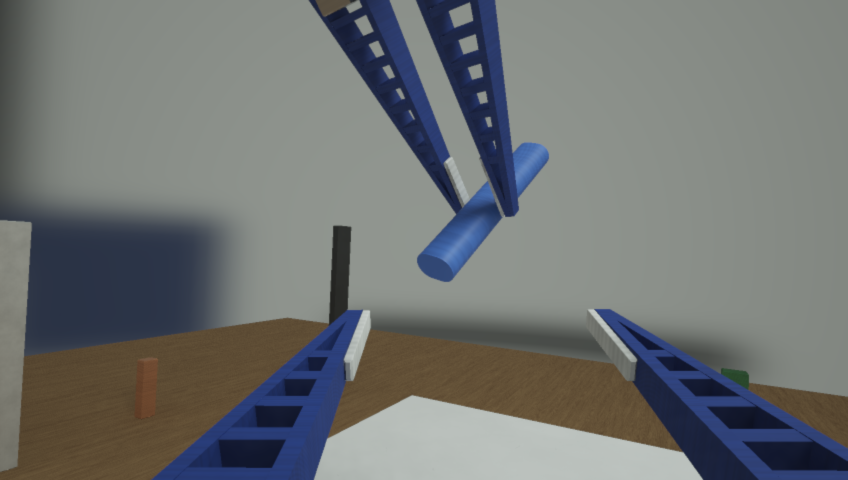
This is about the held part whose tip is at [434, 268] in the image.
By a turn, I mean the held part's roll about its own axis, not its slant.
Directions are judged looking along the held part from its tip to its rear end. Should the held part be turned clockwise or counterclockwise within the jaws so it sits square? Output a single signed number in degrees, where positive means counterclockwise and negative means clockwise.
16

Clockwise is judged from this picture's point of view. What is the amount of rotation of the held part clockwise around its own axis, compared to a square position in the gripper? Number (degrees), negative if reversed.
16

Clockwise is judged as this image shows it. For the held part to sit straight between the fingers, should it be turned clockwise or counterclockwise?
Counterclockwise

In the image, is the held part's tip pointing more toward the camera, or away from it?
Toward

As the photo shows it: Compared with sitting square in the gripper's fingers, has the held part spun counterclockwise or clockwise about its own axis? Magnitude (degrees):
16° clockwise
